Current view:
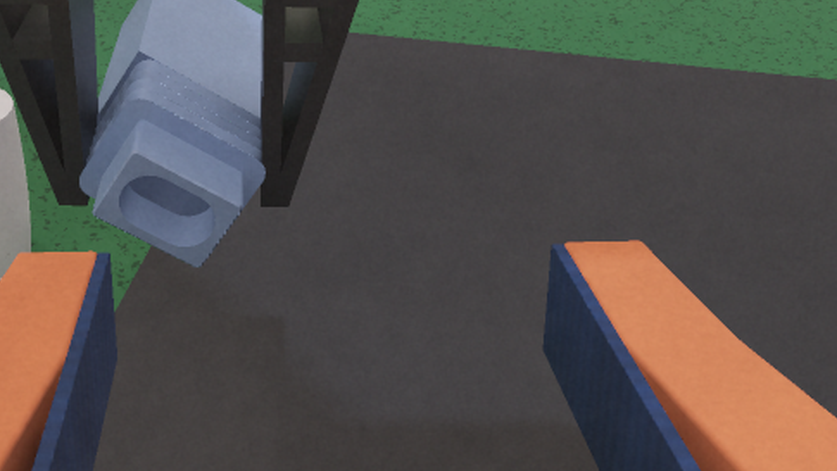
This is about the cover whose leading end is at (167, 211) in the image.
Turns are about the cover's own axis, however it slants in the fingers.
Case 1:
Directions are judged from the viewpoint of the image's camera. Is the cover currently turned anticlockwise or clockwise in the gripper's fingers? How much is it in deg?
clockwise, 31°

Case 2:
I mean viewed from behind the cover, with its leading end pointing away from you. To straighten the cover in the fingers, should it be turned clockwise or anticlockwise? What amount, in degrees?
clockwise, 31°

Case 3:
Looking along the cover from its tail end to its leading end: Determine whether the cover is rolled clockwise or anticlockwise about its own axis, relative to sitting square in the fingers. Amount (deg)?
anticlockwise, 31°
